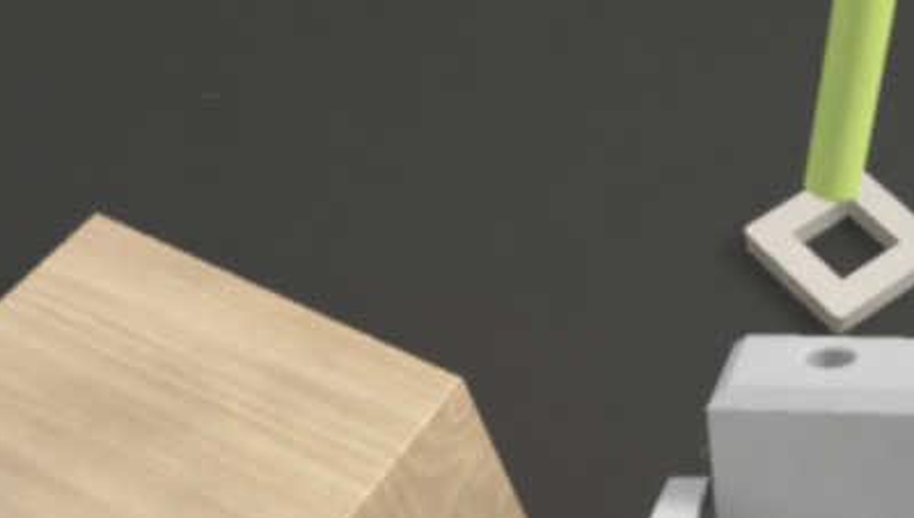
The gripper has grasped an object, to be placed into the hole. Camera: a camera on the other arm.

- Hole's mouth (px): (828, 356)
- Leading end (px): (830, 195)
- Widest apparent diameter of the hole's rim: 52 px
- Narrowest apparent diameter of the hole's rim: 20 px
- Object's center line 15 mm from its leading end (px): (855, 51)
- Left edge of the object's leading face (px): (809, 192)
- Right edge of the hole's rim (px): (854, 356)
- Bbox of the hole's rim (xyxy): [801, 346, 854, 367]
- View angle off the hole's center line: 67.2°
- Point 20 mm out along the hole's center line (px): (824, 187)
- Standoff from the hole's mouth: 19.6 mm
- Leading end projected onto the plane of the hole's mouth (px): (833, 362)
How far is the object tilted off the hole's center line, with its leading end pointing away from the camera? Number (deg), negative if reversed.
0.9
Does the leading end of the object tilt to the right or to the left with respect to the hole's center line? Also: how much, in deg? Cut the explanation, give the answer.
Left, 11.0°
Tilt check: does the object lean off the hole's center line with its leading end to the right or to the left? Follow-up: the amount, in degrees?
Left, 11.0°
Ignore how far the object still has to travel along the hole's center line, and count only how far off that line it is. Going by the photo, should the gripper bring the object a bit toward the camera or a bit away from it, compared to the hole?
A bit away from the camera, 1.8 mm.
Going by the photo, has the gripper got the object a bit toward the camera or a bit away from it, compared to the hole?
A bit toward the camera, 1.8 mm.
